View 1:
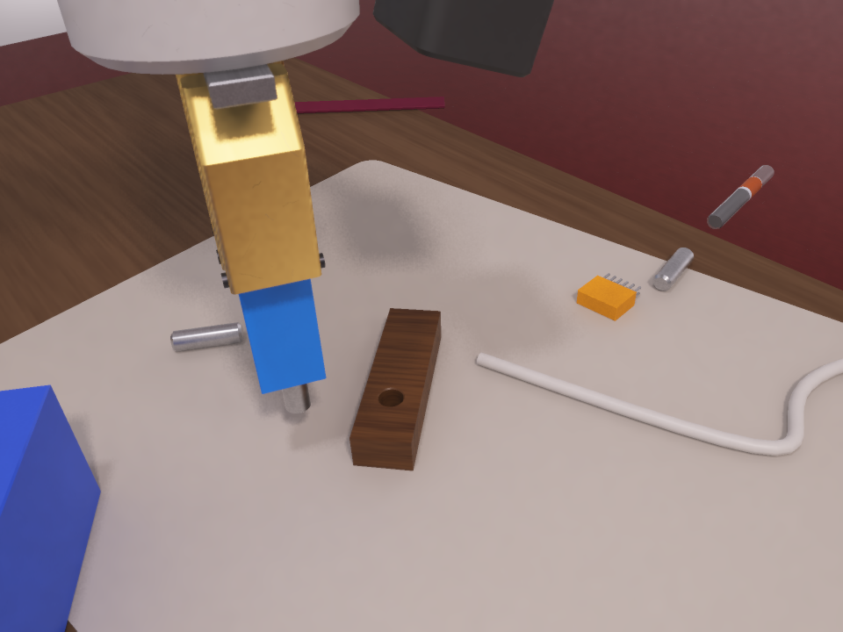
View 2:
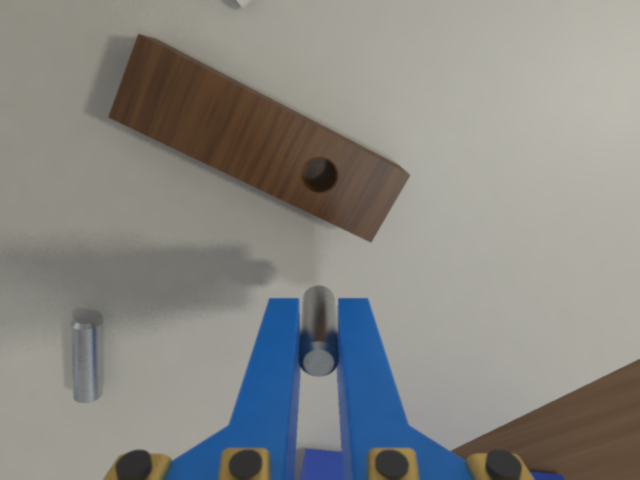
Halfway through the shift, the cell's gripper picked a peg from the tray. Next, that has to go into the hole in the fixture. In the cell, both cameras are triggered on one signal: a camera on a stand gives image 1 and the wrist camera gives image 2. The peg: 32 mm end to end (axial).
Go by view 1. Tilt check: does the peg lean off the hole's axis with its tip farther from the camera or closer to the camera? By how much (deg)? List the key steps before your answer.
If it were straight, the peg would be seen about 47° from end-on
It's seen about 50° from end-on
Its back end leans 50 - 47 = 3° farther from the camera, so its tip points closer to the camera
So: 3 deg closer

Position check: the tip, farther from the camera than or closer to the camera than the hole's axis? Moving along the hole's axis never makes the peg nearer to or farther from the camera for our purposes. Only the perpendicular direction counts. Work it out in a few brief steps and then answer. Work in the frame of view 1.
View 1: tip at [298, 407], hole at [390, 397]
View 2: tip at [318, 298], hole at [319, 175]
Let g be the gap along the axis, d the offset away from view 1's camera, and s the offset to the right in view 1
s ≈ -35.7 mm
In view 1 it looks -0.6 mm out along the axis: 0.73 g + 0.68 d + 0.06 s = -0.6
In view 2 it looks -8.6 mm across the axis (right is positive): -0.93 d + 0.36 s = -8.6
Solving: g = 6.4 mm, d = -4.6 mm
So: closer

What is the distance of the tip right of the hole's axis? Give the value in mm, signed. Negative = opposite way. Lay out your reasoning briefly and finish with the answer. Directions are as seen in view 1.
Tip at [298, 407], hole at [390, 397]
Gap along the axis ≈ 6.3 mm
Pushed straight in, it lands at [301, 419]
Its miss has a component of 92.0 px left
Scale that way ≈ 2.58 px/mm
Offset = 92.0 / 2.58 = 35.7 mm
So: -35.7

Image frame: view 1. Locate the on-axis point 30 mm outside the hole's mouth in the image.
[385, 338]

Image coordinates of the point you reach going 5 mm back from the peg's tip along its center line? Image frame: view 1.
[296, 397]

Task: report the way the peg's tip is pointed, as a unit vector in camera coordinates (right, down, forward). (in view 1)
[0.05, 0.82, 0.57]

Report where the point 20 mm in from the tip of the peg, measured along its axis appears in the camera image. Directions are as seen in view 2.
[318, 334]

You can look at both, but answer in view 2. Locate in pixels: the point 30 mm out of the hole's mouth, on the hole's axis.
[326, 204]

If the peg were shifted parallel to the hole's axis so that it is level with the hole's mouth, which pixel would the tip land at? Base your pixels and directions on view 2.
[317, 288]
